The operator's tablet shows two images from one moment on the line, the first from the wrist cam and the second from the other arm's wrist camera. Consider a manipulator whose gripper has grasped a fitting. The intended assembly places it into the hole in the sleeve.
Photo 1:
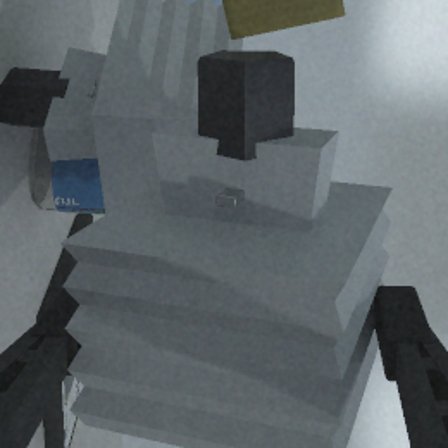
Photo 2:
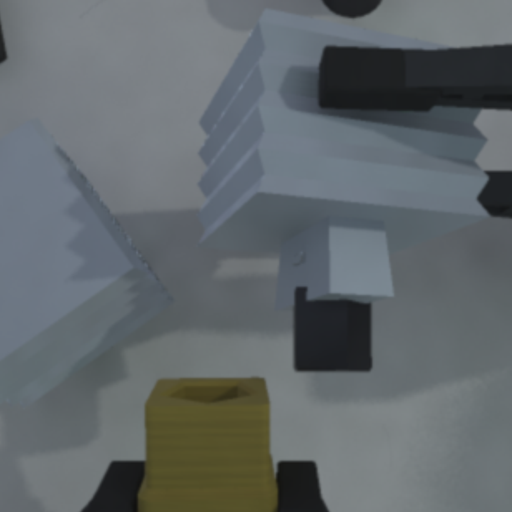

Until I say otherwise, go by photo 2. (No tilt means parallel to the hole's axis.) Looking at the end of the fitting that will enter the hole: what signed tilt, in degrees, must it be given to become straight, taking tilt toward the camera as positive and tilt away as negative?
-13°

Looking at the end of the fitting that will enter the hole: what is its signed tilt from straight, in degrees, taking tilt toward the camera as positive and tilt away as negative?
13°

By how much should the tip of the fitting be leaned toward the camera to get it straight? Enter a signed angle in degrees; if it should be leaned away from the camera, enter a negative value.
-13°

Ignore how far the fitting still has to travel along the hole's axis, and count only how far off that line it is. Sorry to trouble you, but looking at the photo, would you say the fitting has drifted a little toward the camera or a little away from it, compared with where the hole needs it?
away

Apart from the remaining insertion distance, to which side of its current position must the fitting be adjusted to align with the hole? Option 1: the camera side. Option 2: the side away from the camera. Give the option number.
1

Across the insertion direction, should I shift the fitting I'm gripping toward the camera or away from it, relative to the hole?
I should shift it toward the camera.

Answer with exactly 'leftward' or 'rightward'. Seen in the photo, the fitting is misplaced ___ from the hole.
rightward

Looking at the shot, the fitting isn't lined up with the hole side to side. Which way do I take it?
Left

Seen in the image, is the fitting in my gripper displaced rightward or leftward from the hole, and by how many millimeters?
Rightward, 24.9 mm
